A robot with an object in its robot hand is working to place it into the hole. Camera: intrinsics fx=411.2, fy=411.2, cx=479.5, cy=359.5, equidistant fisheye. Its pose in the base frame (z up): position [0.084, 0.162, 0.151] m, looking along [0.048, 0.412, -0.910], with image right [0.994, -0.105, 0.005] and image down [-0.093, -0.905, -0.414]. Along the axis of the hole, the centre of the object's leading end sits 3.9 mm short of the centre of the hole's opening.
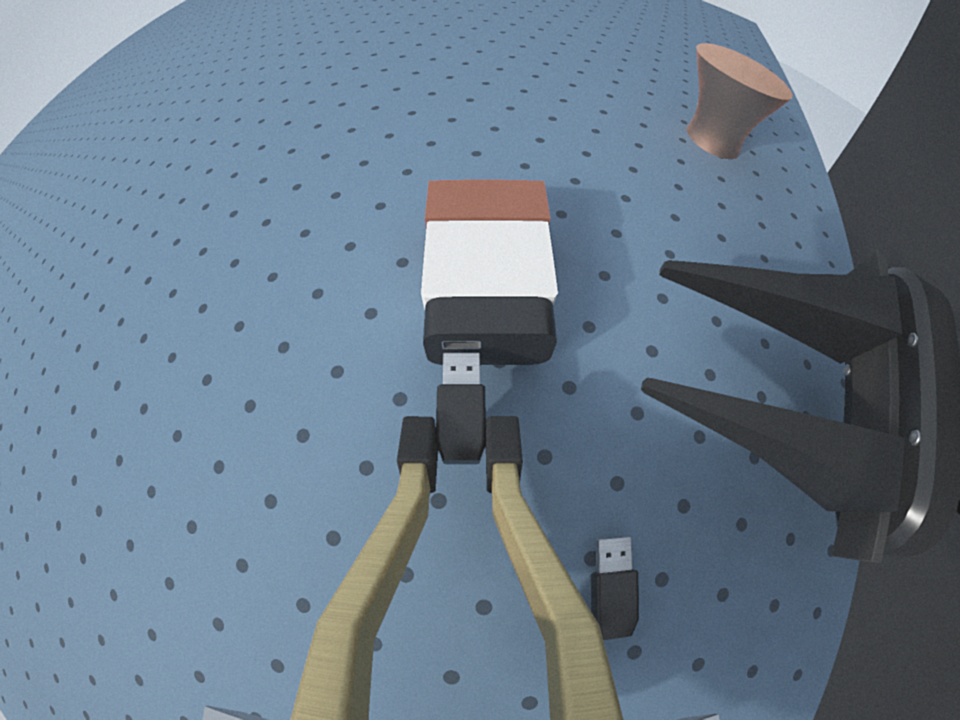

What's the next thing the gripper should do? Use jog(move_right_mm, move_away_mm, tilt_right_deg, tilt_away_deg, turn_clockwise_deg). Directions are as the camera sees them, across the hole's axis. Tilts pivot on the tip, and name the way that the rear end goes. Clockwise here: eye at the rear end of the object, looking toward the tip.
jog(-0.1, 0.0, 0, 0, 0)
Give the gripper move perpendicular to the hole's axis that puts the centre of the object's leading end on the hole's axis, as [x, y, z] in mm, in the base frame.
[-0.1, 0.0, 0.0]
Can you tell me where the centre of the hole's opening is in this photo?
(461, 345)
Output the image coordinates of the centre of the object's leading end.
(461, 355)
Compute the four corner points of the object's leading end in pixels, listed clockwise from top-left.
(443, 352), (479, 352), (479, 358), (444, 358)
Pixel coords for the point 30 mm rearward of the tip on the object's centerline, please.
(461, 443)
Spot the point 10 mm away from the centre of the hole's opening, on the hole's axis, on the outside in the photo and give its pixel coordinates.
(461, 372)
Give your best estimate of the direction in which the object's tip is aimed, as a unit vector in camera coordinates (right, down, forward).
[-0.01, -0.91, 0.41]
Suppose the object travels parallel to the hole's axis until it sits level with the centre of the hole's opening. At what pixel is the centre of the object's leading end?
(461, 345)
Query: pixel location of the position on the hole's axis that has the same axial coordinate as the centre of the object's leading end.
(461, 355)
